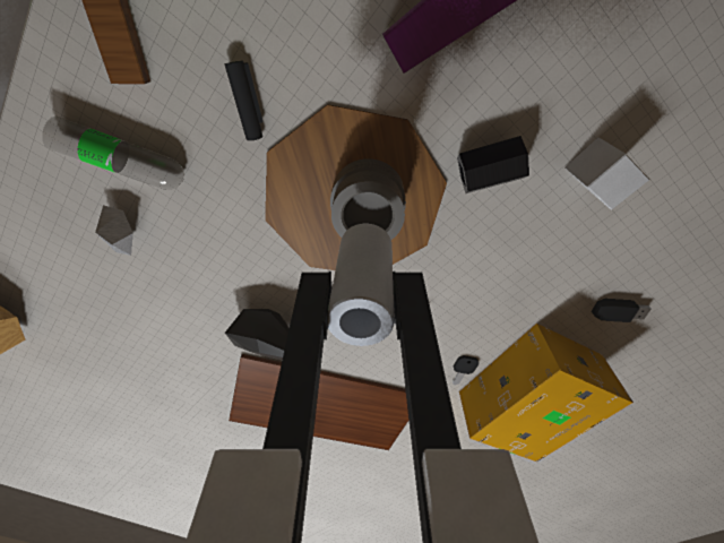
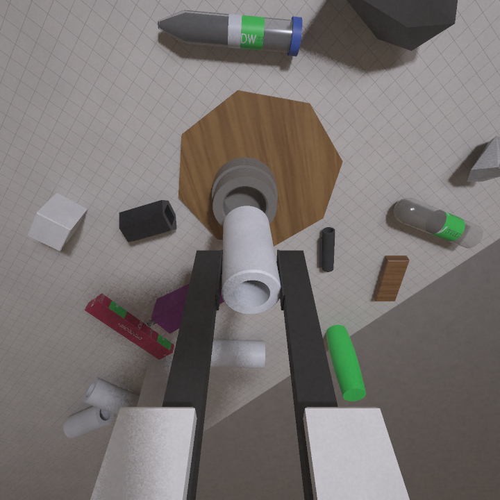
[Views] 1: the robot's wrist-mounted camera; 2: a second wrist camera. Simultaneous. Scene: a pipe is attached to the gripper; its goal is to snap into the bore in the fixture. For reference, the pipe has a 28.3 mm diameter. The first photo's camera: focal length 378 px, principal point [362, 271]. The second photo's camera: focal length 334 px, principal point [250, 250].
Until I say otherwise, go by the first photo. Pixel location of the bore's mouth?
[367, 216]

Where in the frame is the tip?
[366, 246]

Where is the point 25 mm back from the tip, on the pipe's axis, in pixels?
[364, 273]

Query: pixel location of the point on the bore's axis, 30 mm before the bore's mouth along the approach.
[367, 242]

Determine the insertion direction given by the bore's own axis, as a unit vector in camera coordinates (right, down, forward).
[0.02, -0.59, 0.81]

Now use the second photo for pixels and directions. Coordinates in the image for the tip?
[246, 226]

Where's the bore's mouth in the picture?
[244, 207]

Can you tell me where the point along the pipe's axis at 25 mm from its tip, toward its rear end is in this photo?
[248, 249]

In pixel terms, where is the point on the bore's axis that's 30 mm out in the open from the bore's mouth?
[244, 231]

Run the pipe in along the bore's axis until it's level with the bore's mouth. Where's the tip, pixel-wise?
[246, 203]

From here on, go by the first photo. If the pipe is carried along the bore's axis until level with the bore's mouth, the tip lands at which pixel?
[366, 221]

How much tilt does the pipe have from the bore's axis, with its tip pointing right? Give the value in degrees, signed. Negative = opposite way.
2.1

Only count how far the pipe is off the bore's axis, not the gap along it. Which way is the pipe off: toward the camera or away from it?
Away from the camera, 3 mm.

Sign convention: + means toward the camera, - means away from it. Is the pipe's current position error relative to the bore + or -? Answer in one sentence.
The error is -.

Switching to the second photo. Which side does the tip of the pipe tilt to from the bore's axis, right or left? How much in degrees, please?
Left, 2.1°

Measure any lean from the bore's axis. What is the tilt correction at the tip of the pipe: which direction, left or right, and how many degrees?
Right, 2.1°
